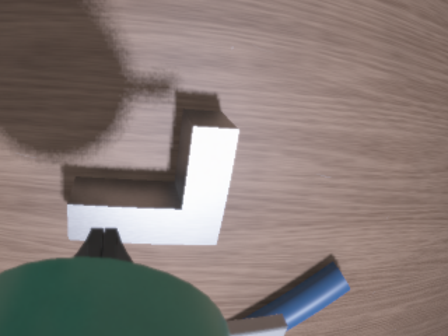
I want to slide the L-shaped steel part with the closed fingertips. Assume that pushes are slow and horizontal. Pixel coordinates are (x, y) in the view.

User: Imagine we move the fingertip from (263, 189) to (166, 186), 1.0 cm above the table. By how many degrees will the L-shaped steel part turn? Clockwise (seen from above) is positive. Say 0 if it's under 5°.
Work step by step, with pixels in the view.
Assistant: In the view, it goes mostly left.
The center of mass is at (164, 192). Projected to the push's height, it's at (163, 187).
The push's line passes through the center of mass.
Pushing left, through the center of mass, slides it with almost no turn.
Answer: 0
